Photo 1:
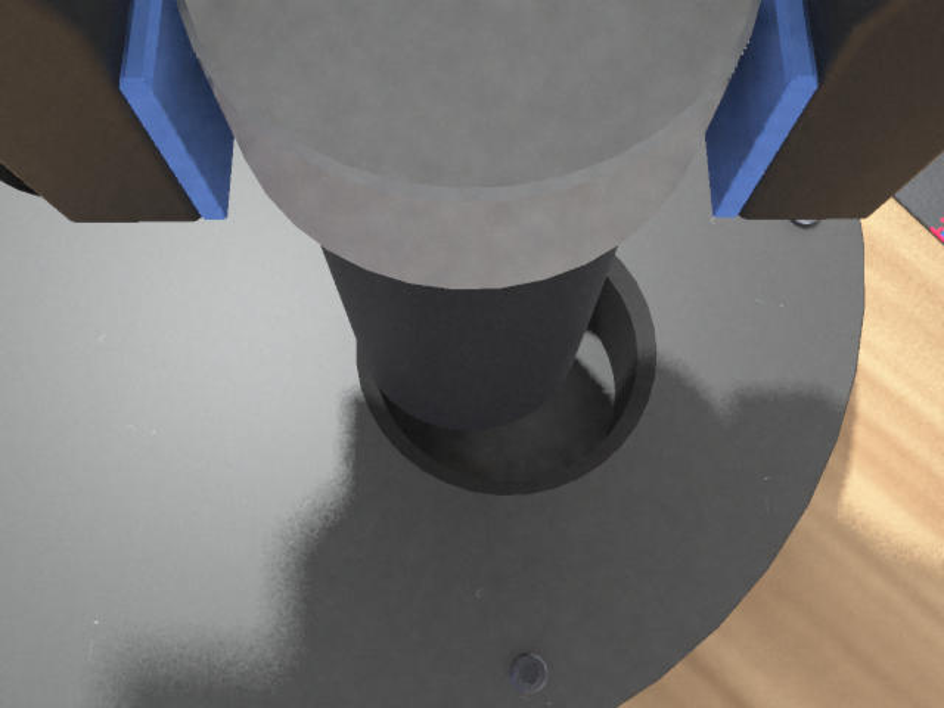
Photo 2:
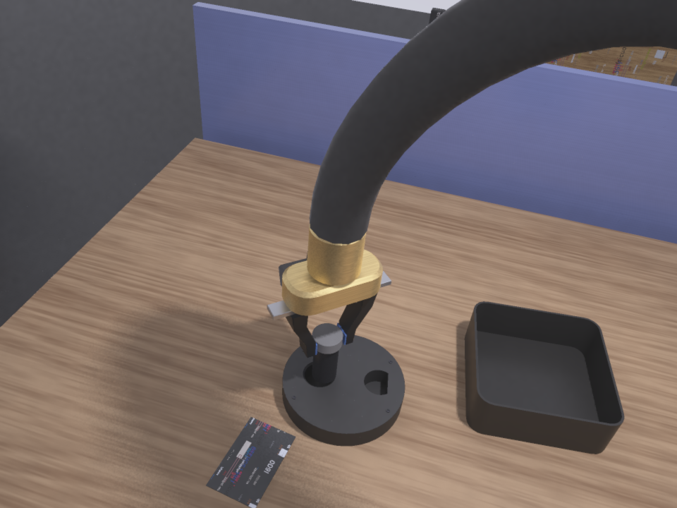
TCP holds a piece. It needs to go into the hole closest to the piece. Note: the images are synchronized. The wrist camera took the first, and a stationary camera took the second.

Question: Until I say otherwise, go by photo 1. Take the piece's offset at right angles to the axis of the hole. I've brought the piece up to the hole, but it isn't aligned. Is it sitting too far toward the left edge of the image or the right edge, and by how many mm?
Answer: The left edge, 5 mm

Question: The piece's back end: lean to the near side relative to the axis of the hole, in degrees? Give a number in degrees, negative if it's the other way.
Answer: 0

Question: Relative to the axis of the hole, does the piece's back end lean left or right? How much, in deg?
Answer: 0°
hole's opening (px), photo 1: (506, 344)
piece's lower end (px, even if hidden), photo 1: (469, 324)
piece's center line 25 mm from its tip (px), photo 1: (469, 240)
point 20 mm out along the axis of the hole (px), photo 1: (513, 283)
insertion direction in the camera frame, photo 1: [-0.01, 0.31, 0.95]
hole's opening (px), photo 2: (319, 373)
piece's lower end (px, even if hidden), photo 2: (324, 374)
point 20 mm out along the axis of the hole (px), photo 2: (320, 362)
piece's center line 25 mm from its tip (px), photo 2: (325, 359)
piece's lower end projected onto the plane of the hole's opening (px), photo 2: (324, 374)
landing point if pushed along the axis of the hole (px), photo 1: (469, 325)
